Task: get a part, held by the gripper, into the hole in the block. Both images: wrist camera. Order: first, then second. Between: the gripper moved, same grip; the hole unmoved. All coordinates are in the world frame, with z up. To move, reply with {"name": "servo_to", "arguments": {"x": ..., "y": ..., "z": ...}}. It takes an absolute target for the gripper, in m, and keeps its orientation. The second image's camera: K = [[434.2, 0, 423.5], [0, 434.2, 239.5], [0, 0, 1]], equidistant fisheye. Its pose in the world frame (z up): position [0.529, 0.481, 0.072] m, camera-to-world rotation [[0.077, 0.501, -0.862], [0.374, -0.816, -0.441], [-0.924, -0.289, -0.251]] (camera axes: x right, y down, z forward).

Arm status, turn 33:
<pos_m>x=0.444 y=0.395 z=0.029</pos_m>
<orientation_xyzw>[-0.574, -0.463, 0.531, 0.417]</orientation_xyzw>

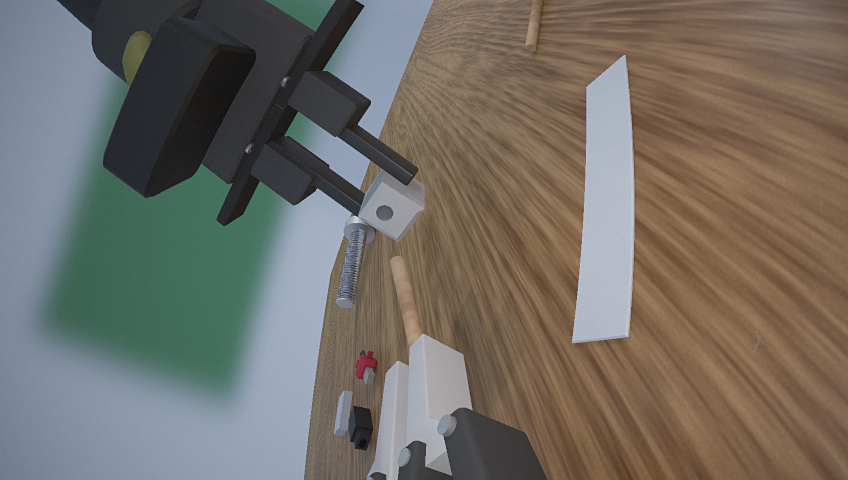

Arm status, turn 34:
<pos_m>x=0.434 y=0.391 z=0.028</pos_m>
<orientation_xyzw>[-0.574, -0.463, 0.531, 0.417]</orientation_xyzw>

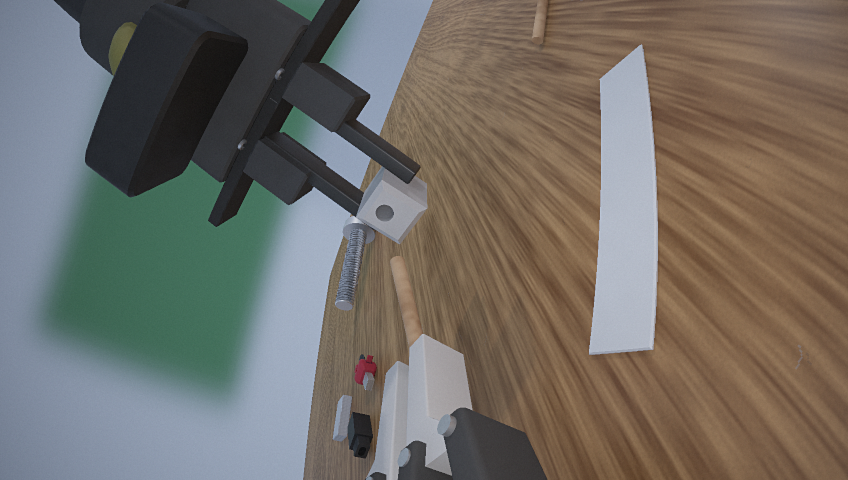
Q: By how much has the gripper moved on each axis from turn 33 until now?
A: x=-0.010 y=-0.004 z=-0.001

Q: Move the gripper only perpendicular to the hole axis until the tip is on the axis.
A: {"name": "servo_to", "arguments": {"x": 0.433, "y": 0.406, "z": 0.039}}

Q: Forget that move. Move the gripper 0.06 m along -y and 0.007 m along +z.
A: {"name": "servo_to", "arguments": {"x": 0.434, "y": 0.331, "z": 0.035}}

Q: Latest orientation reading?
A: [-0.574, -0.463, 0.531, 0.417]
